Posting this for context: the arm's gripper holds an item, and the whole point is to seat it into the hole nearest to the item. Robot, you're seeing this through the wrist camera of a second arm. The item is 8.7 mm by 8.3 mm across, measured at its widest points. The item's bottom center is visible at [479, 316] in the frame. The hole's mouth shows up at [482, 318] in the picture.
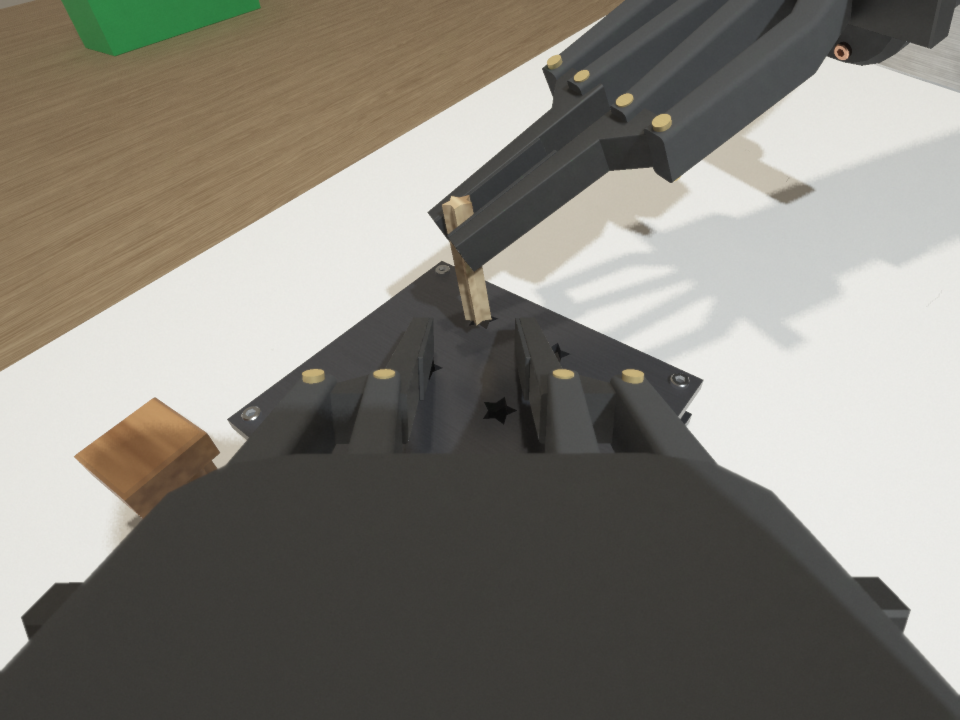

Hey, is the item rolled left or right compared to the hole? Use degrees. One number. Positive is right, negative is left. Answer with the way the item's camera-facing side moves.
-24
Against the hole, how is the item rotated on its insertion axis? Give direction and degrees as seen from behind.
Clockwise 24°
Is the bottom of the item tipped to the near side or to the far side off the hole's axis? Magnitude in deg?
5° to the near side
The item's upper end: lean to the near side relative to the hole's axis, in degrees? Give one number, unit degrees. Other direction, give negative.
-5
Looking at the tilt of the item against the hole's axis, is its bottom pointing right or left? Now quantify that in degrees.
5° right
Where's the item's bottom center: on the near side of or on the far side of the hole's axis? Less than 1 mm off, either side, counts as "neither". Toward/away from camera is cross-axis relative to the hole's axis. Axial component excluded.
Near side
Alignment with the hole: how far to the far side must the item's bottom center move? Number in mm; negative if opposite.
+9.3
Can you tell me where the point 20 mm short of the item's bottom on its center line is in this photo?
[469, 264]
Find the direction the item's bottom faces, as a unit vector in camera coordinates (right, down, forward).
[0.14, 0.75, 0.65]
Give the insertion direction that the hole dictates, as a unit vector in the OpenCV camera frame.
[0.05, 0.70, 0.72]
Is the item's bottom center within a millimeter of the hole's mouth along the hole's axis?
No
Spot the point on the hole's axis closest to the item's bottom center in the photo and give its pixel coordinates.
[480, 298]
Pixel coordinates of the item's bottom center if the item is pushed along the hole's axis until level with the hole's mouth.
[480, 337]
